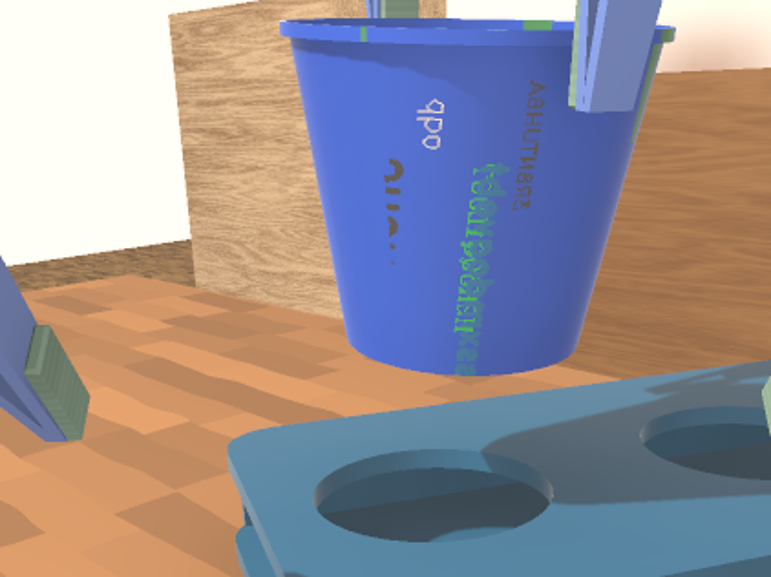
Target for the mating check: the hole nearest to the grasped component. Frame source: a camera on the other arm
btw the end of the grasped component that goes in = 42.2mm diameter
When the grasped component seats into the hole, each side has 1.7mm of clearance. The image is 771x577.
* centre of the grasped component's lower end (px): (461, 335)
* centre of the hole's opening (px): (432, 490)
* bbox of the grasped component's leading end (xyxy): [347, 303, 576, 375]
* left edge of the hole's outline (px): (313, 492)
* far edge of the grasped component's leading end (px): (459, 303)
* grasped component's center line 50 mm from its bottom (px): (473, 46)
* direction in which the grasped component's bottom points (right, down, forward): [-0.01, 0.92, 0.39]
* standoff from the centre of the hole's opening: 2.9 cm
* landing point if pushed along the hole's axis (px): (463, 483)
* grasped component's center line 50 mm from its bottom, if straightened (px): (456, 46)
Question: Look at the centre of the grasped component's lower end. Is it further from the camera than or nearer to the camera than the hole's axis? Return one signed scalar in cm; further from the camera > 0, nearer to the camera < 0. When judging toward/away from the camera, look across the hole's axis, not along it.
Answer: +0.3
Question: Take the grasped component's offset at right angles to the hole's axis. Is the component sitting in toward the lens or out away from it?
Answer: out
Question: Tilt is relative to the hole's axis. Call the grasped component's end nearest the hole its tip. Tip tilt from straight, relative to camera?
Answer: 5° away from the camera.
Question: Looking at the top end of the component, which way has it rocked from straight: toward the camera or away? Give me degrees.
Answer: Toward the camera, 5°
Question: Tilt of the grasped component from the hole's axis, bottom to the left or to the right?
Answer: left
